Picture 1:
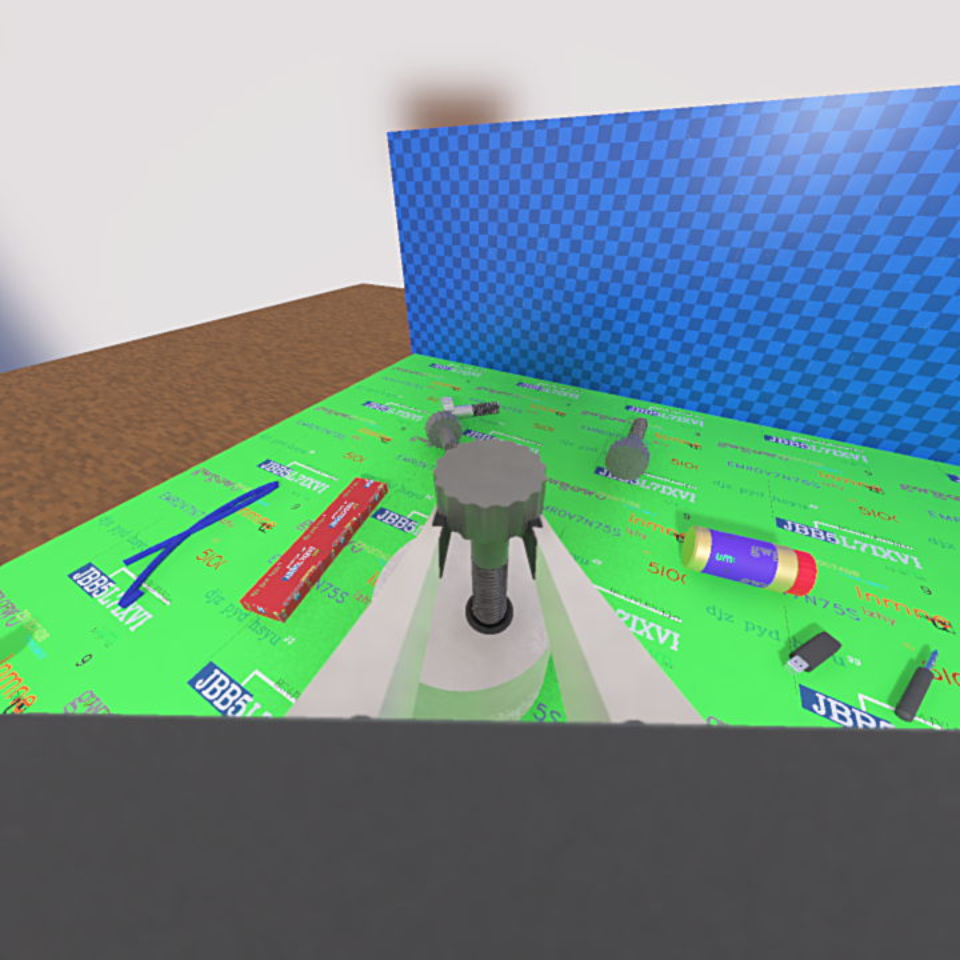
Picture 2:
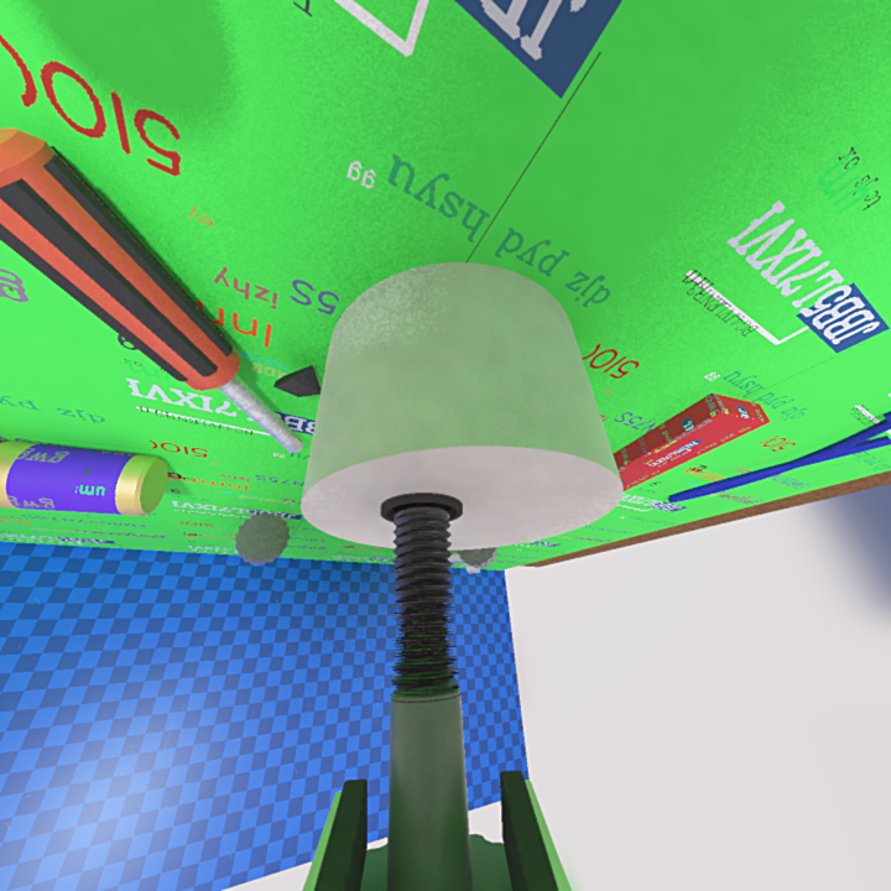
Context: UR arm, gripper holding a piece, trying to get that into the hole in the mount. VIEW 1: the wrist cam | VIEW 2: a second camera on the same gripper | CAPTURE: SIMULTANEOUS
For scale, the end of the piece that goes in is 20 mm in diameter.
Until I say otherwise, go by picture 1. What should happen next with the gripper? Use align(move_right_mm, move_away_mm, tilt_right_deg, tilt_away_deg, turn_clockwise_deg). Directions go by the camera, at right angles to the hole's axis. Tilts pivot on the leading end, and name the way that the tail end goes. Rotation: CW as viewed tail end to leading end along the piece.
align(0.0, 0.1, 1, 0, 0)
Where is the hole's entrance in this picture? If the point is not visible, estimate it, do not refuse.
(489, 609)
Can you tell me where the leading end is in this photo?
(489, 609)
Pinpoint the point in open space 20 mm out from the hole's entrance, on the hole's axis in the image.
(490, 589)
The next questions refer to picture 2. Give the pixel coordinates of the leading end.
(421, 514)
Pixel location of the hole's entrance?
(422, 514)
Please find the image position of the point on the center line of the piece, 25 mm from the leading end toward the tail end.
(423, 592)
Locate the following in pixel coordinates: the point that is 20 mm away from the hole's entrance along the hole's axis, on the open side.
(422, 574)
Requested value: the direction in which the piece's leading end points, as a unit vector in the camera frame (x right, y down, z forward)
[-0.05, -0.87, 0.49]
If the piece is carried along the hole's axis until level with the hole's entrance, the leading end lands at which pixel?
(421, 514)
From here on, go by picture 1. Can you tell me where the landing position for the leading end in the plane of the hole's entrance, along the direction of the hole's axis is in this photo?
(489, 609)
